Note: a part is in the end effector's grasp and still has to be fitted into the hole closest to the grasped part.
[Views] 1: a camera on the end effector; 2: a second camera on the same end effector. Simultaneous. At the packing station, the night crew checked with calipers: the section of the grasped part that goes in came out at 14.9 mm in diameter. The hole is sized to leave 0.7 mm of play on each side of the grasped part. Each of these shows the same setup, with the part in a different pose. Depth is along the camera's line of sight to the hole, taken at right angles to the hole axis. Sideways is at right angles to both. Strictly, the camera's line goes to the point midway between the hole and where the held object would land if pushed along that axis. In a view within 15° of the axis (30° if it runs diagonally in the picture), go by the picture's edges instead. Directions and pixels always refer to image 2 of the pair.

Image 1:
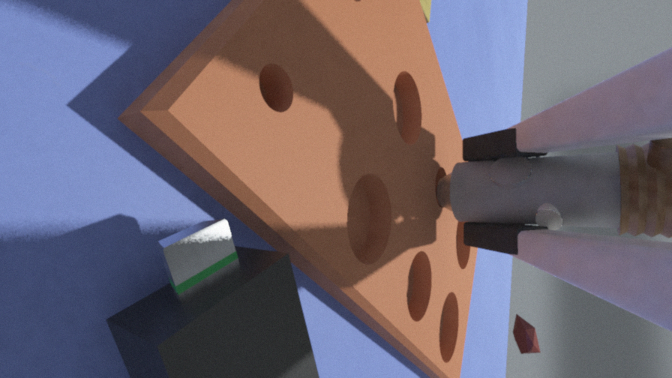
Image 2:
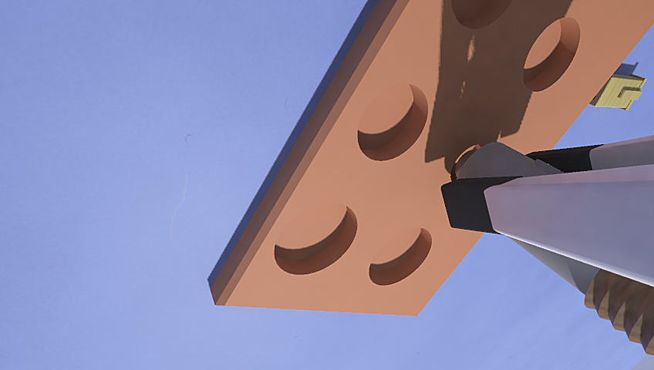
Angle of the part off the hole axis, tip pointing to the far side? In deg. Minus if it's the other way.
1

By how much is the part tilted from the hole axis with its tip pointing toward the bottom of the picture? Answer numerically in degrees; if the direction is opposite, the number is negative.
2

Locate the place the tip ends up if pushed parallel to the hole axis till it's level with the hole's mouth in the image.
(466, 163)

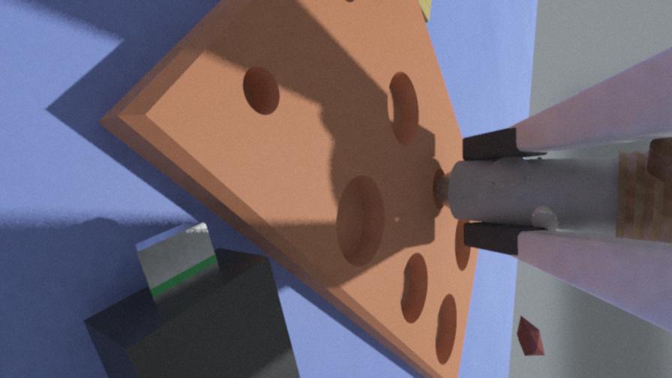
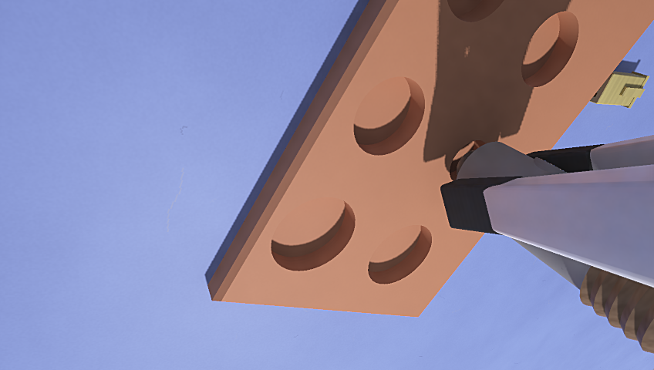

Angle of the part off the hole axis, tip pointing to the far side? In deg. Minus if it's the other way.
4

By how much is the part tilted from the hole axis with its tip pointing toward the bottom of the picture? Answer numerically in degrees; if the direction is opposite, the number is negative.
2

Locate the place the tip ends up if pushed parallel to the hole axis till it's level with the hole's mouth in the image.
(468, 163)

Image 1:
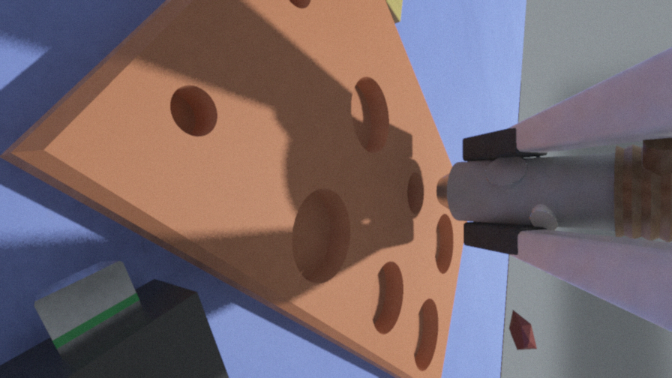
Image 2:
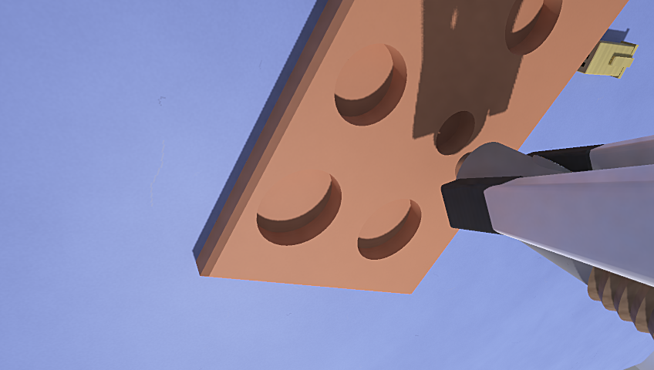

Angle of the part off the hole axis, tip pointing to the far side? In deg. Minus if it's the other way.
5

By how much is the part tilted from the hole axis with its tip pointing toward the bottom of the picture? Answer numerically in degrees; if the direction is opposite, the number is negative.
5

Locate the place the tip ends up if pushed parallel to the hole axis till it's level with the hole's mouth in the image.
(453, 156)

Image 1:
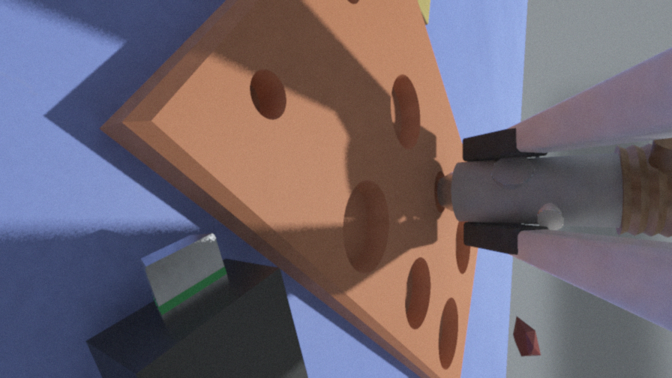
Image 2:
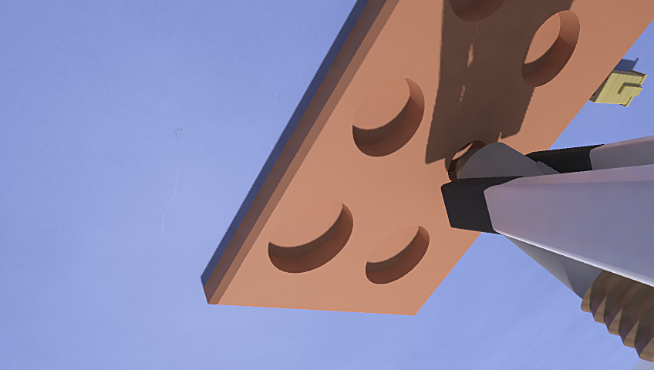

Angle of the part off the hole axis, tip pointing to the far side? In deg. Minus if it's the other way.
0

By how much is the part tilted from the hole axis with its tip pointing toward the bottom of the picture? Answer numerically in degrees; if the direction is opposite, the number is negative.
0

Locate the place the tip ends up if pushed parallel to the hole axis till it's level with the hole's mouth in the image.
(467, 162)

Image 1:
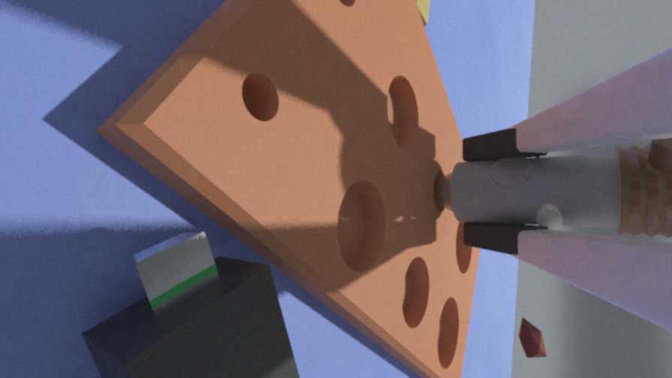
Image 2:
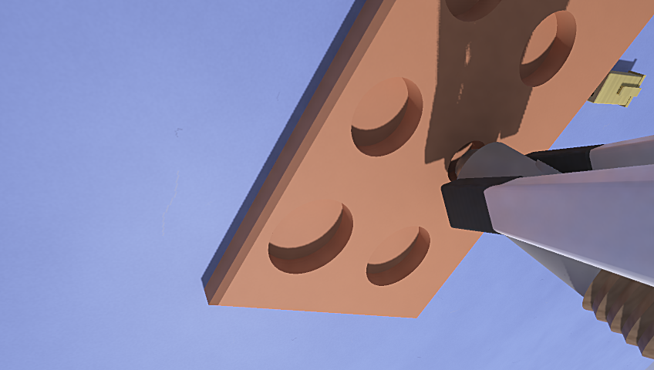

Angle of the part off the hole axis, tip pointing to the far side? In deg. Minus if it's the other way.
0

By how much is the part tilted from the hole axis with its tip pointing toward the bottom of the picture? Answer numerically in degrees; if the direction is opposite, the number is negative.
0

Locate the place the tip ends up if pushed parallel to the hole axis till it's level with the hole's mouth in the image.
(467, 162)

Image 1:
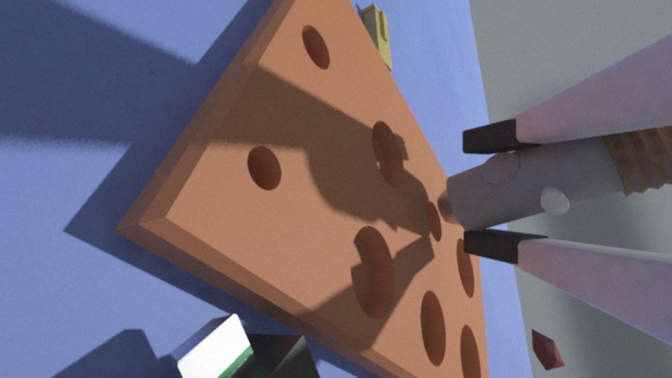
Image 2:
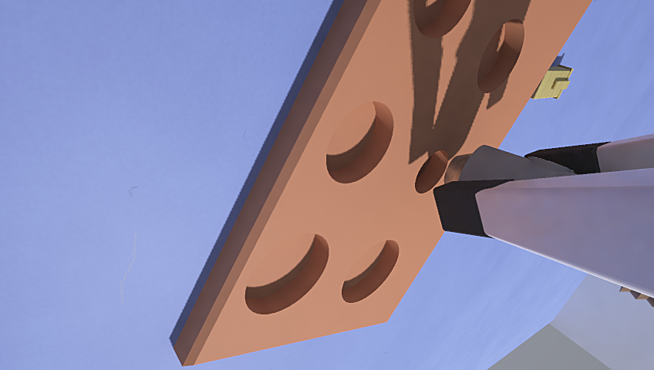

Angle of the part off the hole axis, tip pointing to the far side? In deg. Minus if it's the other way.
-3

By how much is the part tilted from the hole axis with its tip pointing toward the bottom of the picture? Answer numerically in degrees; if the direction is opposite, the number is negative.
9

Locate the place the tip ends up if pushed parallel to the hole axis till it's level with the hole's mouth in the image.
(440, 163)
